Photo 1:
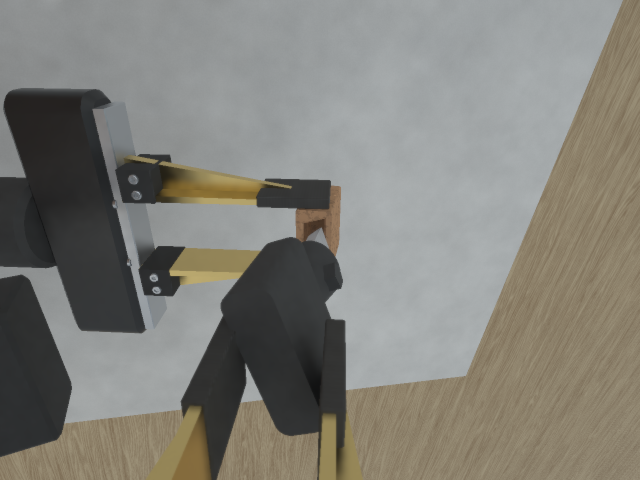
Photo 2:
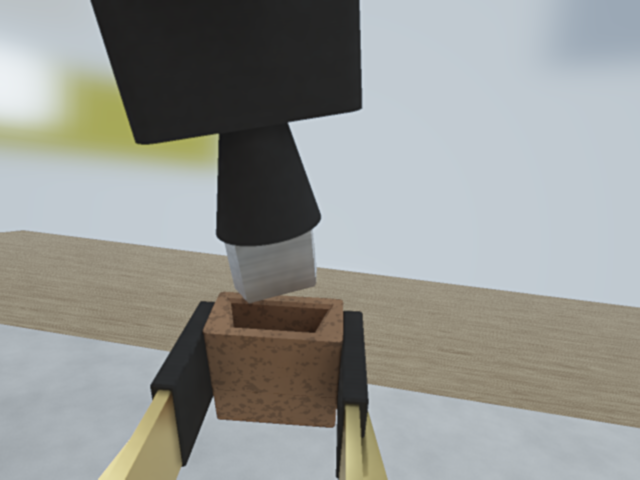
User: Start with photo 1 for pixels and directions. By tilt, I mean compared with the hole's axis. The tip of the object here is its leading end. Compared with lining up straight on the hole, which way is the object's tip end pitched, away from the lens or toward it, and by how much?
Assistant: Away from the lens, 6.2°

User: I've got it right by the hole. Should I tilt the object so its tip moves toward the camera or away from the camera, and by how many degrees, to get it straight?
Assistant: Tip toward the camera, 6.2°

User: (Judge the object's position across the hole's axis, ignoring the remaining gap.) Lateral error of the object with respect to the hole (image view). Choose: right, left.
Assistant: Right

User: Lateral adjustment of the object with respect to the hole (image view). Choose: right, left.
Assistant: Left

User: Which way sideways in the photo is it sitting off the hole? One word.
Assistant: right

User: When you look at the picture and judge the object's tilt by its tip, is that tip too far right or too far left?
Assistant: The tip is too far right.

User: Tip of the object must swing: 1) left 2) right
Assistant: 1

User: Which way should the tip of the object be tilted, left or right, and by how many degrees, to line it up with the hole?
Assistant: Left, 1.9 degrees

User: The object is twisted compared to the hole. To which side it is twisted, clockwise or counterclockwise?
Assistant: Counterclockwise
